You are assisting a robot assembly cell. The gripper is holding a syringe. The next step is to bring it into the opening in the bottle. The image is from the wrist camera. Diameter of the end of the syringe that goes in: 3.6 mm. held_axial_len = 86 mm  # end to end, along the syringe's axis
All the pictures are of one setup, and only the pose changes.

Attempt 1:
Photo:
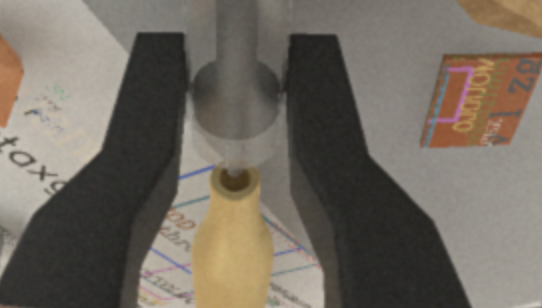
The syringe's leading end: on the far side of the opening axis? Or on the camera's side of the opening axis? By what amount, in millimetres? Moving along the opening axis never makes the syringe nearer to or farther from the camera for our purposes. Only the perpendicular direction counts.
1.6 mm to the far side
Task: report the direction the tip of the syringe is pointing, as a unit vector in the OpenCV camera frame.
[0.04, 0.78, 0.62]

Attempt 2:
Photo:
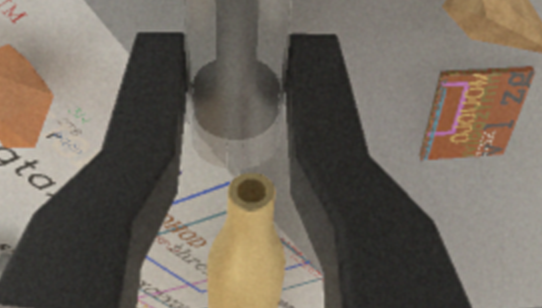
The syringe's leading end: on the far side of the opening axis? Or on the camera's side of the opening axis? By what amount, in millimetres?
2.1 mm to the camera's side
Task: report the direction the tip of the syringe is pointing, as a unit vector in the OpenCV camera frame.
[0.04, 0.78, 0.62]

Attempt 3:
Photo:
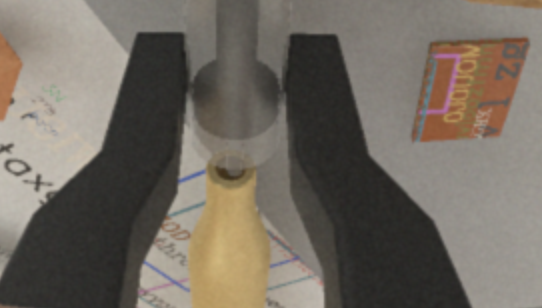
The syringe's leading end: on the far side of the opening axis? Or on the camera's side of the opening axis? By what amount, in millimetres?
1.0 mm to the camera's side
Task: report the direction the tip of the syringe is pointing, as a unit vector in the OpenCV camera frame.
[0.03, 0.78, 0.62]

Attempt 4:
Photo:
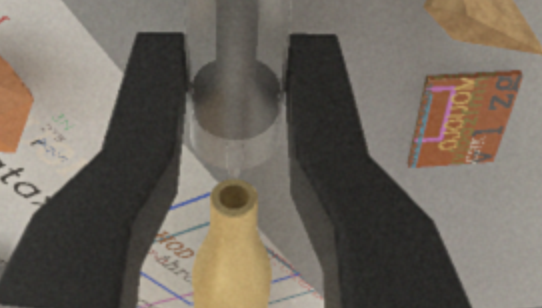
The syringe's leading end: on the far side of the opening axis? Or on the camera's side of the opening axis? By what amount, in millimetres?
0.0 mm
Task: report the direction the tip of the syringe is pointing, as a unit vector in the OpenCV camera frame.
[0.04, 0.78, 0.62]

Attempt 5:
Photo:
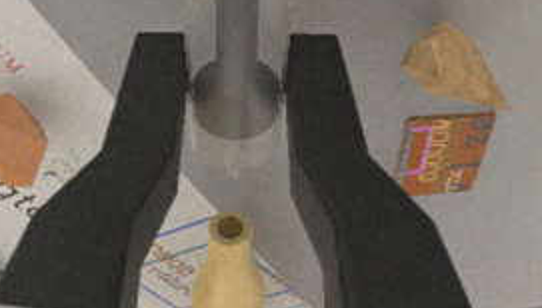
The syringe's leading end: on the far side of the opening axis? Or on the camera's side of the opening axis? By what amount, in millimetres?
3.0 mm to the camera's side
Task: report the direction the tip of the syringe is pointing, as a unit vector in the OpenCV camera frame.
[0.04, 0.78, 0.62]

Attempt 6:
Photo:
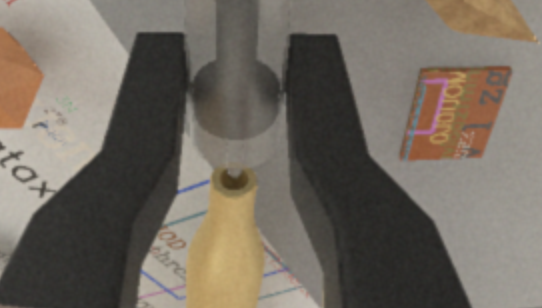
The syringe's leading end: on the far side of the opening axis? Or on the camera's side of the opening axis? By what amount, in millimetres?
6.0 mm to the camera's side
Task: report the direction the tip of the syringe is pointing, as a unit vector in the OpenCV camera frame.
[0.04, 0.78, 0.62]
